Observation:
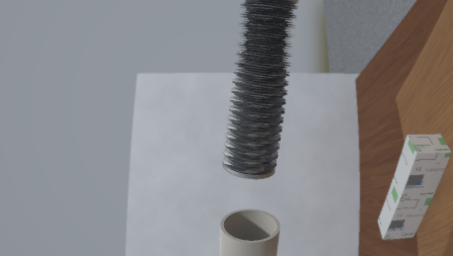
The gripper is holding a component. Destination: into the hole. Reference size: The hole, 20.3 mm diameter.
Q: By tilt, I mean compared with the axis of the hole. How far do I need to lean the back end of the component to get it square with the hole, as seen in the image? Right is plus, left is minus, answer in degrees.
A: -5°
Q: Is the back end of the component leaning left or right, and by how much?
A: Right, 5°
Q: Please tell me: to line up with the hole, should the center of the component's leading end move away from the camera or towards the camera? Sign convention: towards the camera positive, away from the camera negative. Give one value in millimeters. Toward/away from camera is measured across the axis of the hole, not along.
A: 2.8
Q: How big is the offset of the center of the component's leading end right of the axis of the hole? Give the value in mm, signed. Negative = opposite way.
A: -1.8
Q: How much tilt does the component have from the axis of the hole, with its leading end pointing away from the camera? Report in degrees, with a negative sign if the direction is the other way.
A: -5
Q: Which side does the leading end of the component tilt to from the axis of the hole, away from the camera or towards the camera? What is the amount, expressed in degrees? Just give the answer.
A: towards, 5°
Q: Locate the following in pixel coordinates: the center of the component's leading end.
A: (248, 169)
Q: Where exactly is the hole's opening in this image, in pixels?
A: (250, 224)
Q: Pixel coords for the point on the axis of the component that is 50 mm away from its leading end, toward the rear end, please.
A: (266, 28)
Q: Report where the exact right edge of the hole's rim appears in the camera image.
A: (276, 225)
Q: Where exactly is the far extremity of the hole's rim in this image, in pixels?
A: (251, 210)
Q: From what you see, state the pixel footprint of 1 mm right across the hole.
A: 2.6
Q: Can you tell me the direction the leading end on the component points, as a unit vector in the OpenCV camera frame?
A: [-0.10, 0.97, 0.21]
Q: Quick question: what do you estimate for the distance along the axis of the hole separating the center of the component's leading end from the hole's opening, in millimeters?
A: 22.3 mm
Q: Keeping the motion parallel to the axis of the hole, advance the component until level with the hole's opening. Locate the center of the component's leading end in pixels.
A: (245, 220)
